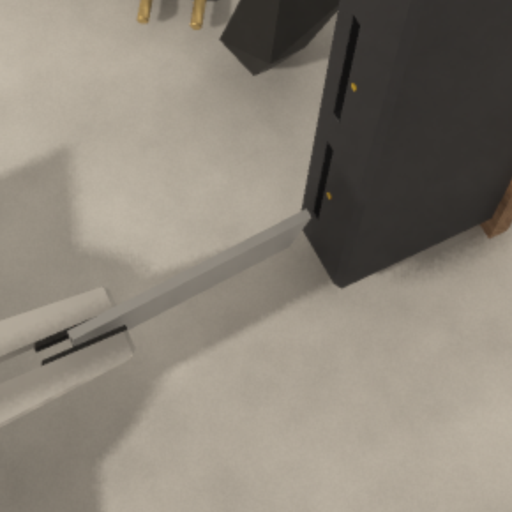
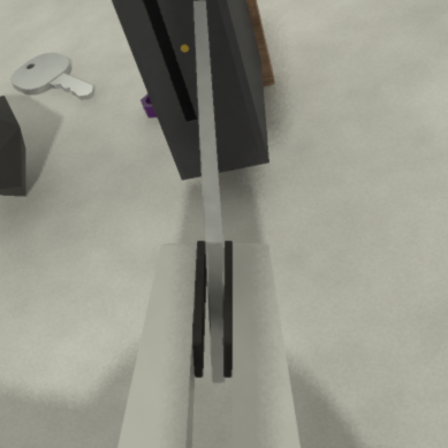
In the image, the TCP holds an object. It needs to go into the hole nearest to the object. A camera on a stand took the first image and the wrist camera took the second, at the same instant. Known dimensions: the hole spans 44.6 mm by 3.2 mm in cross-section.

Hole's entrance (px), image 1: [322, 182]
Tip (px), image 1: [297, 228]
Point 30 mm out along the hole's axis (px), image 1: [229, 224]
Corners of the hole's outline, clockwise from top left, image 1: [327, 141], [332, 150], [317, 220], [312, 211]
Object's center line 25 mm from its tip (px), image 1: [221, 268]
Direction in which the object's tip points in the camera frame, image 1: [0.88, -0.45, 0.16]
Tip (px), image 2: [202, 83]
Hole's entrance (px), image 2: [167, 51]
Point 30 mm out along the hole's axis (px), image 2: [162, 122]
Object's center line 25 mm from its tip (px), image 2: [206, 150]
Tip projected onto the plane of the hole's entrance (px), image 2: [203, 56]
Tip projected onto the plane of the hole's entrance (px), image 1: [335, 211]

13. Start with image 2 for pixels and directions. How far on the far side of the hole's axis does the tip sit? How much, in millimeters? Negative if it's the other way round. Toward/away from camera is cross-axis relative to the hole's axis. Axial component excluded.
1

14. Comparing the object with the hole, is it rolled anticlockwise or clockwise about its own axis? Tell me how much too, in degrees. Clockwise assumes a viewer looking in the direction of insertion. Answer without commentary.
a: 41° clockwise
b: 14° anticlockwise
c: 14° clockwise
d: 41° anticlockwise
c

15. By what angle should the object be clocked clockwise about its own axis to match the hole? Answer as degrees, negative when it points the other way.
-14

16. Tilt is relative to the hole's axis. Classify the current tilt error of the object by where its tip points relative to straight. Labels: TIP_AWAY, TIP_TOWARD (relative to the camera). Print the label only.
TIP_TOWARD

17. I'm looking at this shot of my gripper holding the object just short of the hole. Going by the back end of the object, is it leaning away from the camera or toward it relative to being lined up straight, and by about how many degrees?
Away from the camera, 3°

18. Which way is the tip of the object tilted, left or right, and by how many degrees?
Left, 3 degrees

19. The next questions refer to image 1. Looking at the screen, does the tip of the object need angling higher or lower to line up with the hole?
Lower

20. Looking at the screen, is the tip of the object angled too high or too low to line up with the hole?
Too high
